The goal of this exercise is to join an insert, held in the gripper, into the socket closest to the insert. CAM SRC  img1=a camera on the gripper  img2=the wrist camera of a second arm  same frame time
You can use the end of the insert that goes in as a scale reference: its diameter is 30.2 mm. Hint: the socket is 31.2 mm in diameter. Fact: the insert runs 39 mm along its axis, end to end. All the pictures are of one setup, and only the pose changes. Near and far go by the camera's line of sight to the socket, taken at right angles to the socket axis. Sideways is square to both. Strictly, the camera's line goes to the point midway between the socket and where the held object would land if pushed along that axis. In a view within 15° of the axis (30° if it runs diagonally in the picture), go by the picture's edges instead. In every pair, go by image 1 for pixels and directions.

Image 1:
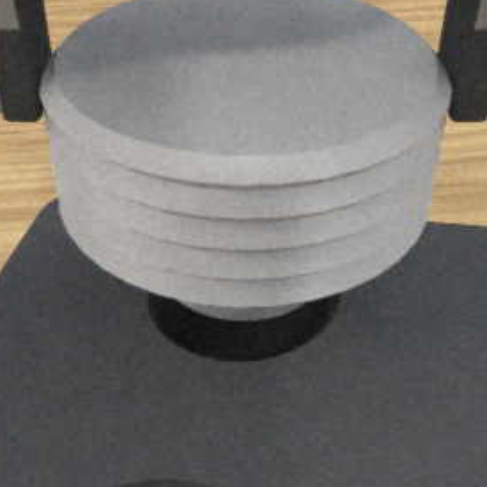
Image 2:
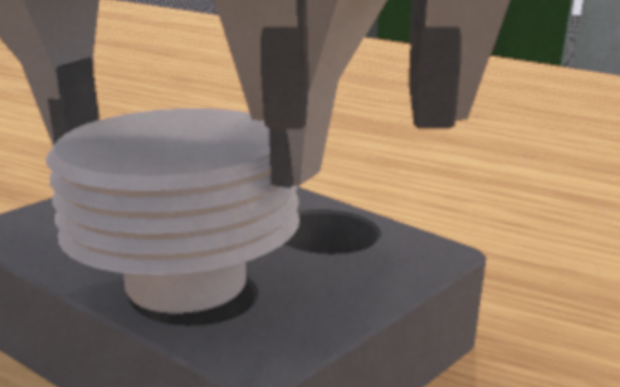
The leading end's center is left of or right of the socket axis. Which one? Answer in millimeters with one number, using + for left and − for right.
-0.2
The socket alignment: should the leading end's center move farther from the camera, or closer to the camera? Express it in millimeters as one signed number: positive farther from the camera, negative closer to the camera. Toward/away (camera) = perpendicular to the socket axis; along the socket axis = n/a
-3.1
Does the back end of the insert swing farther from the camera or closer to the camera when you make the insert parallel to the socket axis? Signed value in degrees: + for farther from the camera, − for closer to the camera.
0
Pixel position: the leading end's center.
x=242, y=261
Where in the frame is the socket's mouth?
x=243, y=289
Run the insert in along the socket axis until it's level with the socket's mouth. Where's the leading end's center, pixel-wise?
x=243, y=277
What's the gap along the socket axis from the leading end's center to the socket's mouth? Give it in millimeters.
3.6 mm

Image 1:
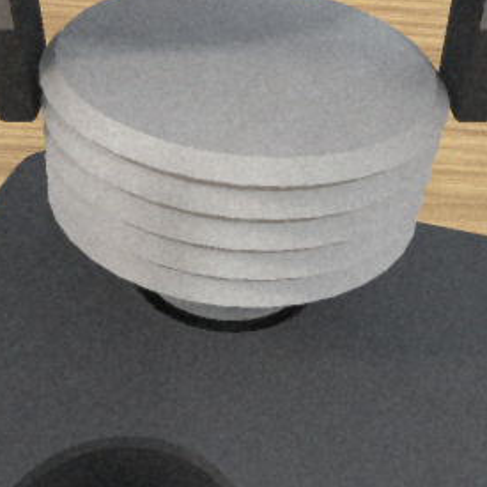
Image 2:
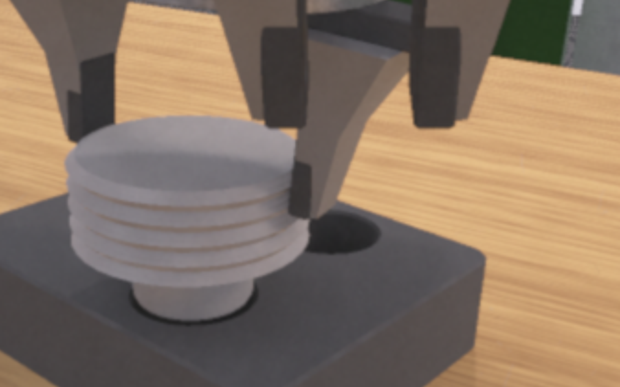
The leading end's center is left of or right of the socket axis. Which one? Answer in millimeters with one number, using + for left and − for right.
-0.1
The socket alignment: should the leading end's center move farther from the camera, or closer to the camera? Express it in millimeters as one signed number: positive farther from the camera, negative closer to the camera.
0.0
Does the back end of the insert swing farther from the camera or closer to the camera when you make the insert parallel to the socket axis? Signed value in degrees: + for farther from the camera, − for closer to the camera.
0
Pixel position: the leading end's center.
x=225, y=261
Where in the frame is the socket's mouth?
x=225, y=262
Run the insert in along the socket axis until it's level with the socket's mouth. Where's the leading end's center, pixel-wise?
x=225, y=262
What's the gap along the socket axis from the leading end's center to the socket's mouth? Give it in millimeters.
0.4 mm

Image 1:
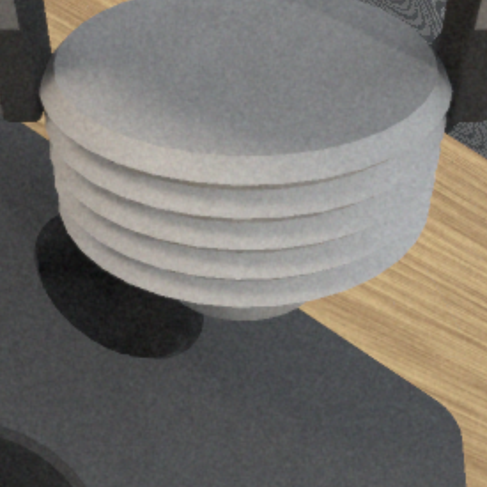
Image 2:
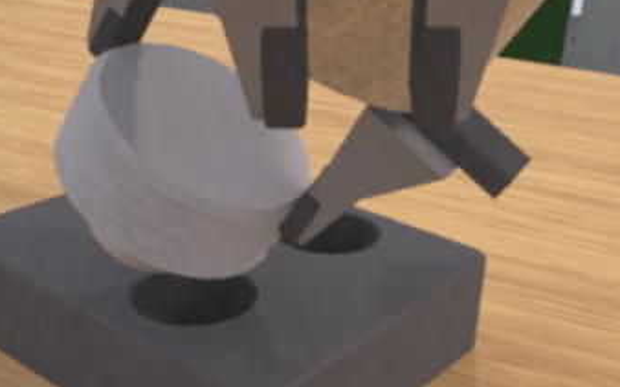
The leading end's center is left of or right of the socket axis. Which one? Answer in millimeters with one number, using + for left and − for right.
-13.9
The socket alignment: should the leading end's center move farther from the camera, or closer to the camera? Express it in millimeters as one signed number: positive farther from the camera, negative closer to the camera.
-6.3
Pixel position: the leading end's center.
x=242, y=261
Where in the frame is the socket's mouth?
x=123, y=279
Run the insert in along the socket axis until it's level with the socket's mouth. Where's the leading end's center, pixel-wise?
x=197, y=312
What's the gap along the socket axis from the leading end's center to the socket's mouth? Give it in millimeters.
14.6 mm
